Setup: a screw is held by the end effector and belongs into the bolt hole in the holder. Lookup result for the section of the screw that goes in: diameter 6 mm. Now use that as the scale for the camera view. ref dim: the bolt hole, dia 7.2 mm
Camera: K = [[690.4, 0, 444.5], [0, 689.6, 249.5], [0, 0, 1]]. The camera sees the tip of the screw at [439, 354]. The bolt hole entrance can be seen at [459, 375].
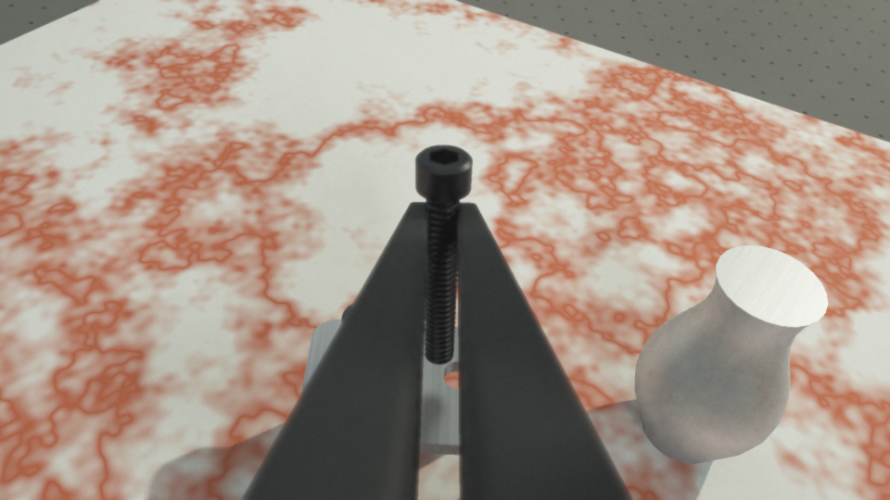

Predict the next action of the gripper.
Tilt the screw's upper end 5 degrees right and 7 degrees closer to the camera, pivoting on its lower end. Move the screw 4.8 mm right and 2.5 mm farther from the camera. Then push it straight in.
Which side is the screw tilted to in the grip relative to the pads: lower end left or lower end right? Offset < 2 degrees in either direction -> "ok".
ok
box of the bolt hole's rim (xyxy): [443, 361, 476, 389]
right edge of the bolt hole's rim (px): [476, 378]
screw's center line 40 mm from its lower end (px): [443, 184]
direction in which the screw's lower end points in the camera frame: [-0.02, 0.80, 0.60]
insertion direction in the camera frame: [-0.09, 0.70, 0.70]
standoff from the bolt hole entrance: 9.4 mm
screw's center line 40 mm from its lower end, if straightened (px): [459, 205]
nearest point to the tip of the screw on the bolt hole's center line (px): [464, 348]
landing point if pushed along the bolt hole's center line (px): [435, 381]
